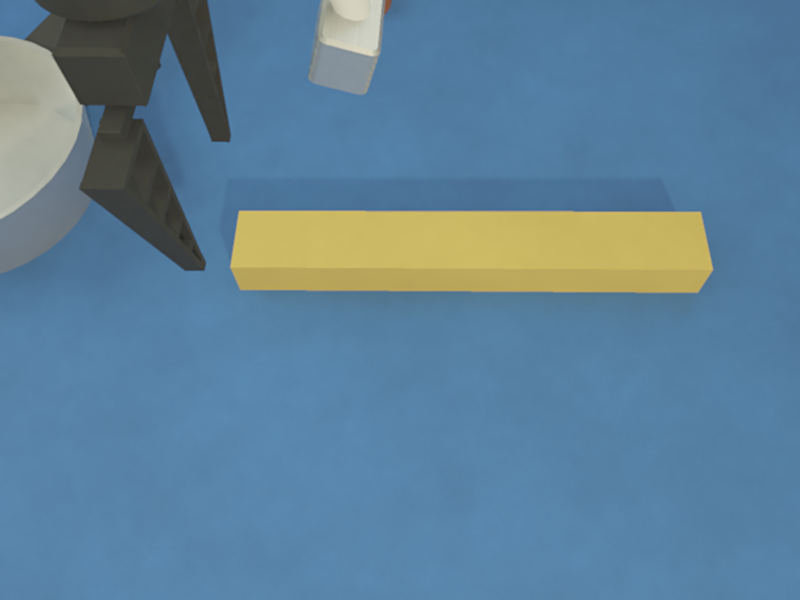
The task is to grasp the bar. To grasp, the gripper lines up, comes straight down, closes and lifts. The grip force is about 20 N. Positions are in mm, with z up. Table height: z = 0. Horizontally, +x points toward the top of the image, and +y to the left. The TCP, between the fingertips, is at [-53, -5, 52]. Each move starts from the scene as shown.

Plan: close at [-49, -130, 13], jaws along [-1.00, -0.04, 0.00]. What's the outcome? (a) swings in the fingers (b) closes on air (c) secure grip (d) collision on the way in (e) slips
c

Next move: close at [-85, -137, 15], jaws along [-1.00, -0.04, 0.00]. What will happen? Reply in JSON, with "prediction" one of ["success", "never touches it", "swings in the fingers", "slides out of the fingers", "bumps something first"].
{"prediction": "bumps something first"}

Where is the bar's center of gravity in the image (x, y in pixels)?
[467, 251]

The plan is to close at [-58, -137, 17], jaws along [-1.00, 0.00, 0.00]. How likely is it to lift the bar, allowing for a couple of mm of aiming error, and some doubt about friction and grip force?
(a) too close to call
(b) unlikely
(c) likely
c

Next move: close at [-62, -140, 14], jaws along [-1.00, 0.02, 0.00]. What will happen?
It's held firmly, and lifts cleanly.

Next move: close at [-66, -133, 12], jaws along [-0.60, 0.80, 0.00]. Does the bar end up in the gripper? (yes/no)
no

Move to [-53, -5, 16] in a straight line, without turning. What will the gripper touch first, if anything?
Nothing

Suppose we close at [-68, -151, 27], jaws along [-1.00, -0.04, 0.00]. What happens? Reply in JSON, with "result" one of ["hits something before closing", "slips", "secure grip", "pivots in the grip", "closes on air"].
{"result": "closes on air"}

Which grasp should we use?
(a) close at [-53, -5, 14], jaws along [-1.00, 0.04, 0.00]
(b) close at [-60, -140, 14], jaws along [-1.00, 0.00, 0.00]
(b)
